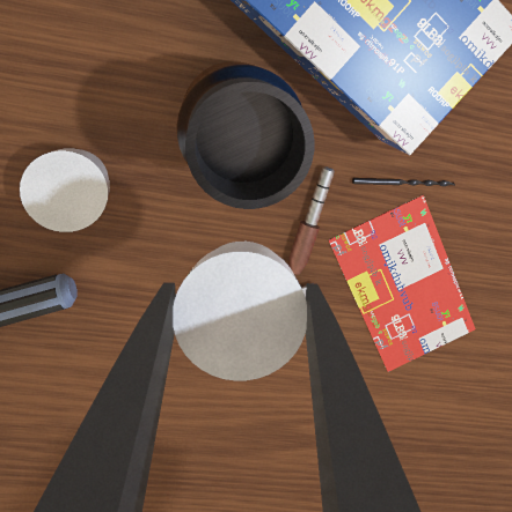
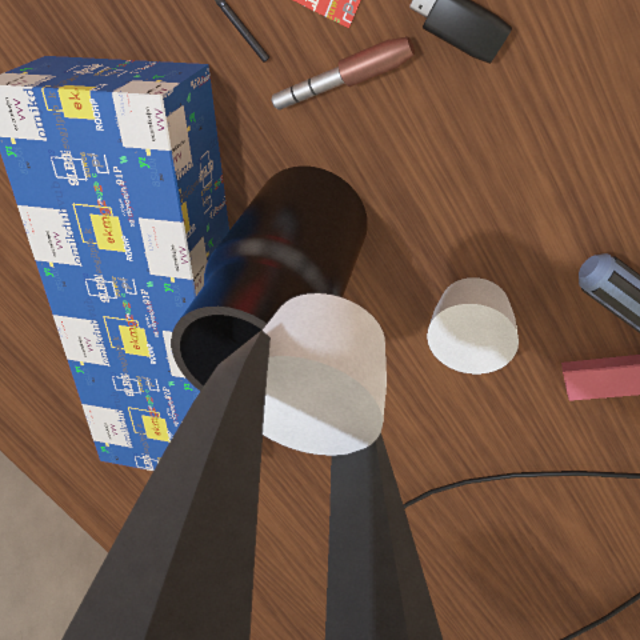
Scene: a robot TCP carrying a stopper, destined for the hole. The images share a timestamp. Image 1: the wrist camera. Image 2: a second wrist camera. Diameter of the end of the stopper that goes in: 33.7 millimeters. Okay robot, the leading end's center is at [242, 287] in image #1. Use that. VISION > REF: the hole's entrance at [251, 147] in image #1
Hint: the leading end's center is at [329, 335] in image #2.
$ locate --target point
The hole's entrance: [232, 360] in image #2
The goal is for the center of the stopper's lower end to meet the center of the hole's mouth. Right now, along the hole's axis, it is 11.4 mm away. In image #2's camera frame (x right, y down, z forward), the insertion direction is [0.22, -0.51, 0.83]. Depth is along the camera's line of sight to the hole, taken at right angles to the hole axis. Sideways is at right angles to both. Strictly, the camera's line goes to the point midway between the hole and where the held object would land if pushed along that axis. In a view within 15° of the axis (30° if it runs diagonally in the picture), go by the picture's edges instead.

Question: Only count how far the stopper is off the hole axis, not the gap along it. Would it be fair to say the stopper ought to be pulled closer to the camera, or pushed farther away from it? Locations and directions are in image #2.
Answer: pushed

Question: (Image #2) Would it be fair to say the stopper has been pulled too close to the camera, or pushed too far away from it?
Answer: pulled

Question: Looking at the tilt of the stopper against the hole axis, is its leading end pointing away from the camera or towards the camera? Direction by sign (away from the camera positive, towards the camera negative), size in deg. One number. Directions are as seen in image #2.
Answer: -7

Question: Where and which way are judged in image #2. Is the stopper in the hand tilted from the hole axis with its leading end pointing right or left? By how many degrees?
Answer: left, 3 degrees

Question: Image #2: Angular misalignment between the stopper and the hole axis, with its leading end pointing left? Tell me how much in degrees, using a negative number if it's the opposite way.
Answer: 3

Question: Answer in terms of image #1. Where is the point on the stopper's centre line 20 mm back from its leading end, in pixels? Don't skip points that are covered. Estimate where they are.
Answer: [240, 312]

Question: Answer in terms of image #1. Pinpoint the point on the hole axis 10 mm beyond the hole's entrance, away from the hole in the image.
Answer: [254, 153]

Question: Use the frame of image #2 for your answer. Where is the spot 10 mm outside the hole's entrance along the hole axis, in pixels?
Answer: [220, 383]

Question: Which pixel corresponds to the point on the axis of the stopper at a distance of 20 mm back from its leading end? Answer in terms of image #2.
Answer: [308, 398]

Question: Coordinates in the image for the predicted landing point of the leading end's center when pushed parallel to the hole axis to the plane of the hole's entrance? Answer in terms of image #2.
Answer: [339, 308]

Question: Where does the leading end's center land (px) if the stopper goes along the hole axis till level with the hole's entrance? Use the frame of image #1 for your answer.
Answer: [240, 272]
